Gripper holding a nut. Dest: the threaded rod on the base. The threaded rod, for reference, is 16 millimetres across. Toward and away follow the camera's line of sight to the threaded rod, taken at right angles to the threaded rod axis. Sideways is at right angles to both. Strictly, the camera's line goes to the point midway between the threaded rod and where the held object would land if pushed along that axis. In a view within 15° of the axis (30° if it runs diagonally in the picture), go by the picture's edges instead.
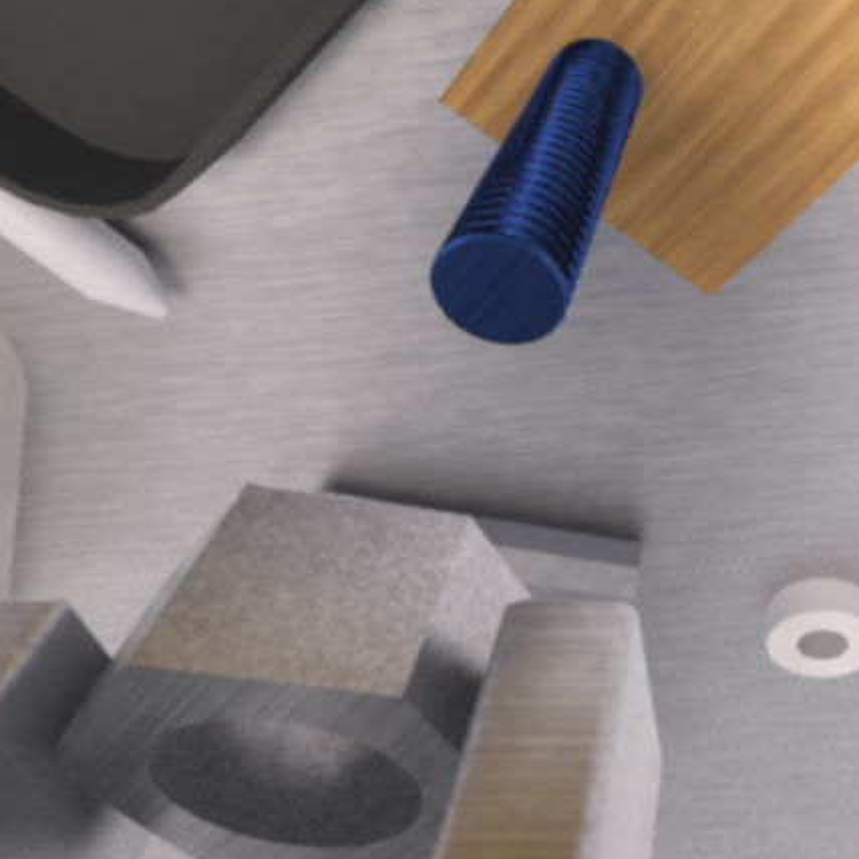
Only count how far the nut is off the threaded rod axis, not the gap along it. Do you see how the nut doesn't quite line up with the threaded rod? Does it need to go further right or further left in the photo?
It needs to go further left.
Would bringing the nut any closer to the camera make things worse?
No
